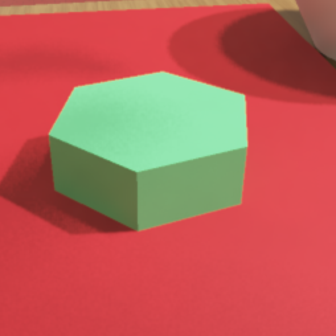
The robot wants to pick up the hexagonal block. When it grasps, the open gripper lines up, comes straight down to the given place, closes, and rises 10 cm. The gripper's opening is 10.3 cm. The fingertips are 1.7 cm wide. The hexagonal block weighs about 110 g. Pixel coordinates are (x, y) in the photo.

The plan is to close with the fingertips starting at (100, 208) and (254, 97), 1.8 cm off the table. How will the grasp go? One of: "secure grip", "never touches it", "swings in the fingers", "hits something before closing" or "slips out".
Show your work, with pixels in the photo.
Way in: clear.
The fingers overlap it by 0.7 cm from their tips.
Width at the pads: 7.2 cm
Once gripped, the pads press on it head-on.
Weight: about 110 g
Center of mass: (152, 141), 1.9 cm horizontally from the middle of where it's gripped
The pads can hold that.
Answer: secure grip
